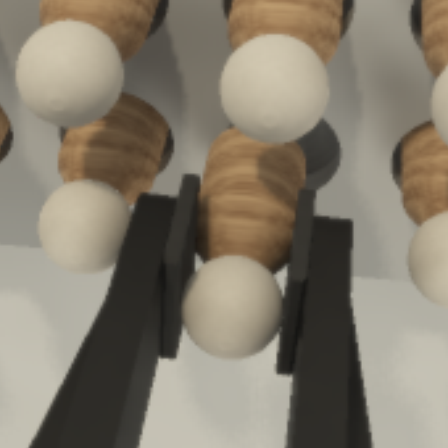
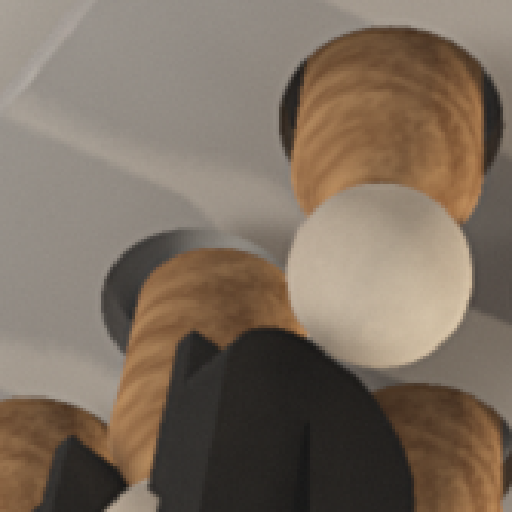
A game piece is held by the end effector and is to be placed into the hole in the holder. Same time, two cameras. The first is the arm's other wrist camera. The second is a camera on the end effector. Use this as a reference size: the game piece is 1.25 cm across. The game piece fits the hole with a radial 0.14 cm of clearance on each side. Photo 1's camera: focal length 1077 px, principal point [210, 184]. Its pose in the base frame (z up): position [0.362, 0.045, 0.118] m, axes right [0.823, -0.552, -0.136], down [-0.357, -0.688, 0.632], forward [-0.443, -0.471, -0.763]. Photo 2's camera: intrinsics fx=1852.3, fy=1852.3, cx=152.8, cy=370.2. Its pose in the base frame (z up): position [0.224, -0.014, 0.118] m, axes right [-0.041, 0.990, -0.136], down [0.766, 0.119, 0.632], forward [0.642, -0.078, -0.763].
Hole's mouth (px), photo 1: [281, 152]
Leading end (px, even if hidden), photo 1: [256, 161]
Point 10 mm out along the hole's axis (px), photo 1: [274, 202]
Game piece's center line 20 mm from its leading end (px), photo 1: [238, 271]
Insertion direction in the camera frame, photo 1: [0.14, -0.63, 0.76]
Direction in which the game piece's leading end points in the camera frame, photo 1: [0.14, -0.63, 0.76]
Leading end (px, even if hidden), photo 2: [223, 313]
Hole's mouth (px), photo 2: [201, 311]
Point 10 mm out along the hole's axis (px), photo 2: [184, 397]
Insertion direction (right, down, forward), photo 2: [0.14, -0.63, 0.76]
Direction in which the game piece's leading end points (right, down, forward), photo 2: [0.14, -0.63, 0.76]
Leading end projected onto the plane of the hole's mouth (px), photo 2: [227, 291]
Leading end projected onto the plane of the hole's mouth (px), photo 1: [259, 148]
